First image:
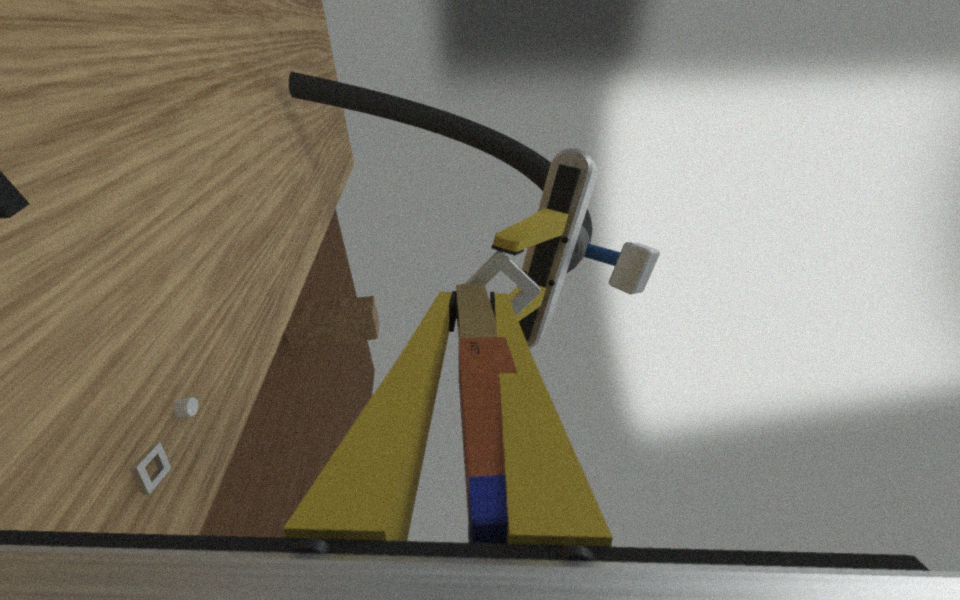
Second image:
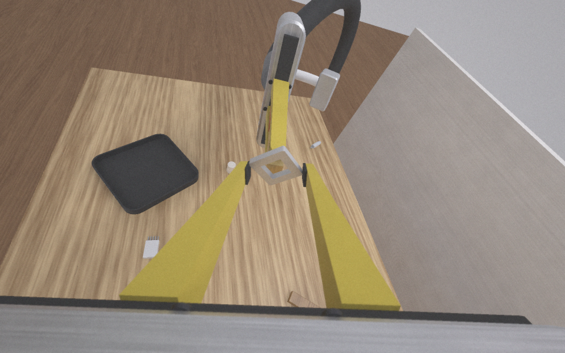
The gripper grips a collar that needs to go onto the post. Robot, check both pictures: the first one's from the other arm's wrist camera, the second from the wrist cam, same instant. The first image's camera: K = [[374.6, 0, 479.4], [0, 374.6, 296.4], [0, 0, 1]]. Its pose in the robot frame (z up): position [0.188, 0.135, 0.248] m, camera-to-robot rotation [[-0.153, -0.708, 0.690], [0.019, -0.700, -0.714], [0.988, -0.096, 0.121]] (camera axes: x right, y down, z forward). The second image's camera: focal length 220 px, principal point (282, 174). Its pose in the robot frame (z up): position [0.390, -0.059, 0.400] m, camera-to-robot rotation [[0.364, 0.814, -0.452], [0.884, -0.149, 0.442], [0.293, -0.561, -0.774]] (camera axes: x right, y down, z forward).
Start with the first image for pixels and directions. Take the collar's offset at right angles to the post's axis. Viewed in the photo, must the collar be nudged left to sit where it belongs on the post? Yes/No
Yes
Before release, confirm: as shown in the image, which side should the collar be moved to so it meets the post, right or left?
Left
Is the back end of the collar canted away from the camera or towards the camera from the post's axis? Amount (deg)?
0°
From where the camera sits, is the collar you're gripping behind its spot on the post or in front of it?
Behind
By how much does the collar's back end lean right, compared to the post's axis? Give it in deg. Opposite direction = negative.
0
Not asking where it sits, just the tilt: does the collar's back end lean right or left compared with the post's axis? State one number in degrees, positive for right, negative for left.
0
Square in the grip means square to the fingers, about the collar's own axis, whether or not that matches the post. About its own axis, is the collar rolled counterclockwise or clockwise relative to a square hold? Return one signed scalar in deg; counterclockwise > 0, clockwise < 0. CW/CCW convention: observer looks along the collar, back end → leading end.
31
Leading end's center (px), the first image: (500, 293)
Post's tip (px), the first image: (470, 297)
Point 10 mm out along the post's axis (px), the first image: (468, 290)
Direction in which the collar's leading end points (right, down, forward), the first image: [0.10, 0.35, -0.93]
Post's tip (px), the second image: (273, 170)
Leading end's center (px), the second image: (276, 164)
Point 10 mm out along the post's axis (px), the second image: (273, 180)
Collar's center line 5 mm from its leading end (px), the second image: (276, 169)
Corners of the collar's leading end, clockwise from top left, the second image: (248, 158), (284, 144), (303, 169), (270, 180)
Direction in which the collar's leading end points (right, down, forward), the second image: [0.03, -0.78, 0.63]
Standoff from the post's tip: 6.9 mm
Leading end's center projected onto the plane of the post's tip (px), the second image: (277, 157)
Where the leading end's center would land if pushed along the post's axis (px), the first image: (502, 298)
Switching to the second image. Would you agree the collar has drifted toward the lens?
Yes
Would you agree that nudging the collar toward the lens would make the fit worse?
Yes
